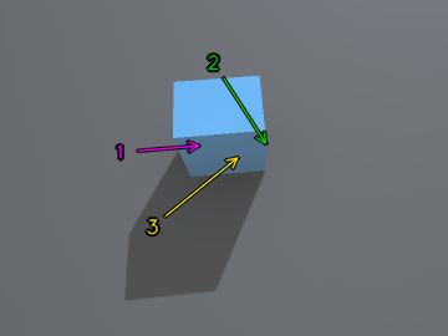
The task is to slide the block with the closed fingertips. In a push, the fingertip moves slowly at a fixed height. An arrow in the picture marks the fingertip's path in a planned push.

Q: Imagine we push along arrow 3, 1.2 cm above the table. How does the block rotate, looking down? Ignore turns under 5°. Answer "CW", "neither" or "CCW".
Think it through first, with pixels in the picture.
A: The push goes from (165, 216) to (237, 158).
In the picture, it goes mostly right.
The center of mass is at (223, 129). Projected to the push's height, it's at (225, 139).
The push's line passes below the center of mass.
Pushing right, below the center of mass, turns it counterclockwise.
Answer: CCW
